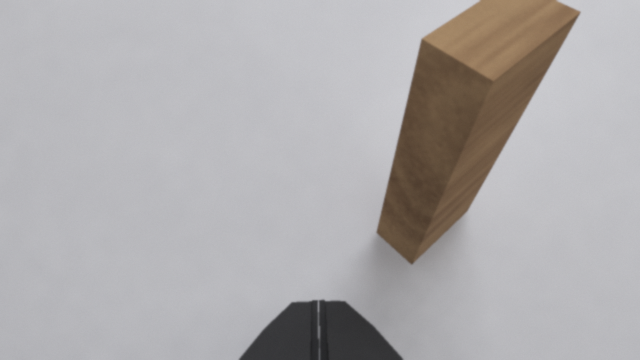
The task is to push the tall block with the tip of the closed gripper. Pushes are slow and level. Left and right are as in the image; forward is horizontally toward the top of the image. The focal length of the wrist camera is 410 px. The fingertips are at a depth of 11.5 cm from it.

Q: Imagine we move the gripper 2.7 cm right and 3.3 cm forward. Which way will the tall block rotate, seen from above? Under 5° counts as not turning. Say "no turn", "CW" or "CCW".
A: CW

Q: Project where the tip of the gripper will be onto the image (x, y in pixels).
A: [401, 206]

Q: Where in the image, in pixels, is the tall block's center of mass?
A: [451, 151]

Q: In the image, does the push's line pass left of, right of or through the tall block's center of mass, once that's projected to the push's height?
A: Left of it
